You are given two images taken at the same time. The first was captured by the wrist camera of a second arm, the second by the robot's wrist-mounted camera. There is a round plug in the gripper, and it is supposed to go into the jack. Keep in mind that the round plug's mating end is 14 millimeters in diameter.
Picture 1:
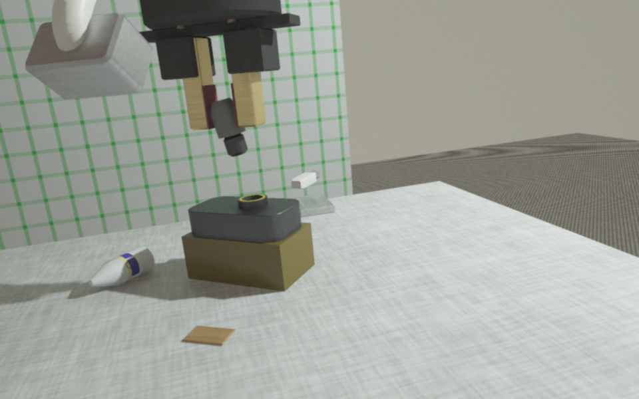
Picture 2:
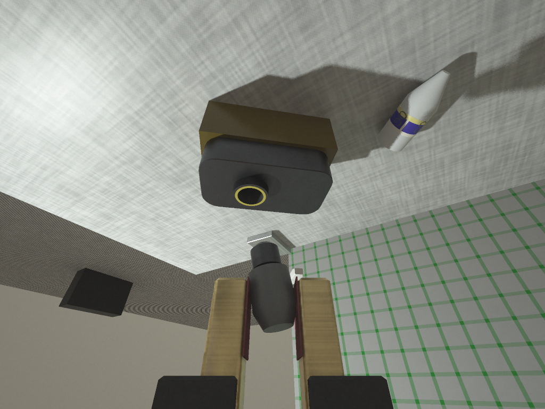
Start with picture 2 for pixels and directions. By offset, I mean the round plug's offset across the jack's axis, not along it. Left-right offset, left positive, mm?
-8 mm
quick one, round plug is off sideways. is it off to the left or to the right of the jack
to the right
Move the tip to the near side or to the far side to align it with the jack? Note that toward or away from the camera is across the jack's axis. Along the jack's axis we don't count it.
Near side
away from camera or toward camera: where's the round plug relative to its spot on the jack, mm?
away from camera, 4 mm
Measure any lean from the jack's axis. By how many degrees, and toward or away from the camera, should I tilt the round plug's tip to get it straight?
4 degrees, toward the camera.
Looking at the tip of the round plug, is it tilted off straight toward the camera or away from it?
Away
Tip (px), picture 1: (238, 154)
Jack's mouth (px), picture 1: (252, 197)
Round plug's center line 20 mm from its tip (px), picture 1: (229, 125)
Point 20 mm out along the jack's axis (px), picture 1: (248, 168)
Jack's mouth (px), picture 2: (250, 196)
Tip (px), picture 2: (263, 246)
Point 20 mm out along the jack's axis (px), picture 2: (248, 226)
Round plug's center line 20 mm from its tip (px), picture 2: (270, 285)
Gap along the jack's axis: 29 mm
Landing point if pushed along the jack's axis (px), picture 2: (264, 201)
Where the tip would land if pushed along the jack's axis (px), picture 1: (244, 196)
